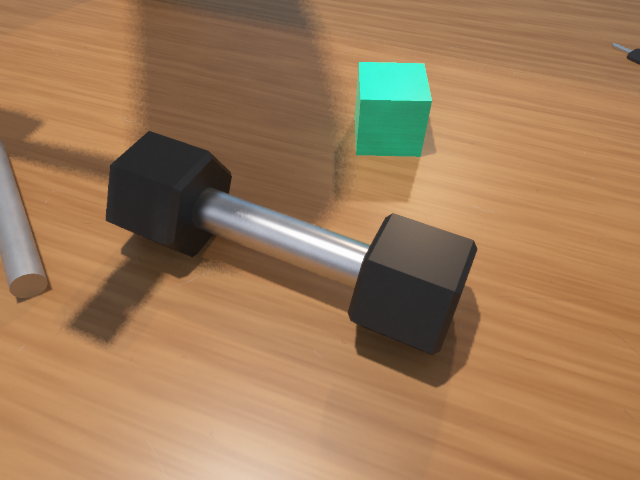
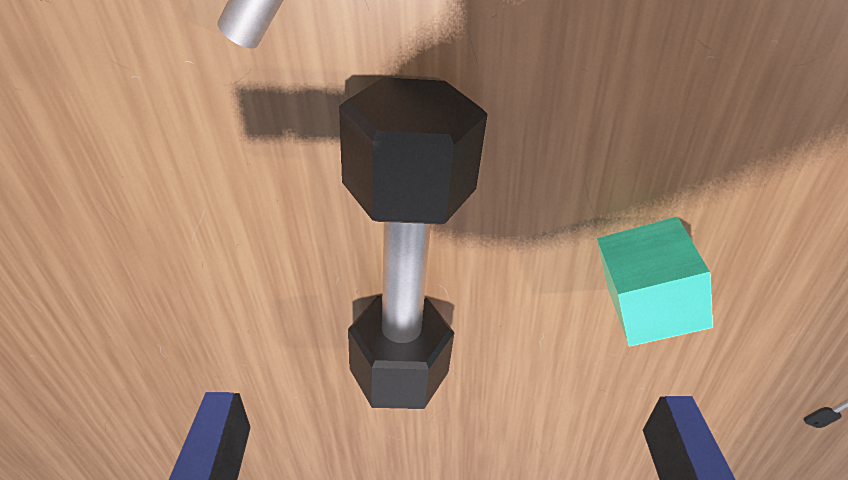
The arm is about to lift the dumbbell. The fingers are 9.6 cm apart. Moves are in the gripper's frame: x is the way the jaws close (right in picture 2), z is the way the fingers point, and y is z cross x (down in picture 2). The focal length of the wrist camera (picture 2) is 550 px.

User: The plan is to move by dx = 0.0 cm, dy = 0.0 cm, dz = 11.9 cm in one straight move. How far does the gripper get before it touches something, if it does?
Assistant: All the way
